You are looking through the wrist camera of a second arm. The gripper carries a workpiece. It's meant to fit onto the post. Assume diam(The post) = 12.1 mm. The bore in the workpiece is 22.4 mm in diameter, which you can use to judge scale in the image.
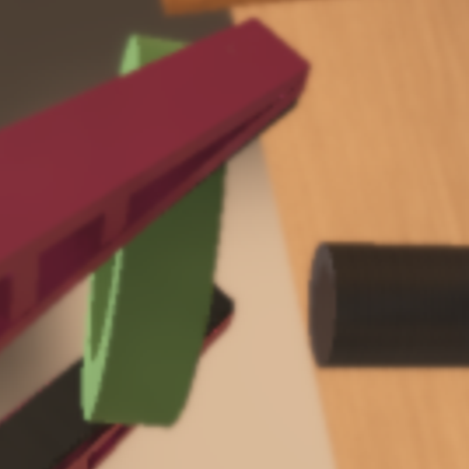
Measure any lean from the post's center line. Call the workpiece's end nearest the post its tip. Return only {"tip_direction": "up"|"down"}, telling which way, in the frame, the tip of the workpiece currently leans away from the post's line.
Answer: {"tip_direction": "down"}
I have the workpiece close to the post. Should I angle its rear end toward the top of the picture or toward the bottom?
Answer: Bottom
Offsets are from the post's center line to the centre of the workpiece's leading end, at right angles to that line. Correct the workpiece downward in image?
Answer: Yes
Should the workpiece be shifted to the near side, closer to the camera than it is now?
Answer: No
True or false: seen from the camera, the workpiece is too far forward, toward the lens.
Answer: True
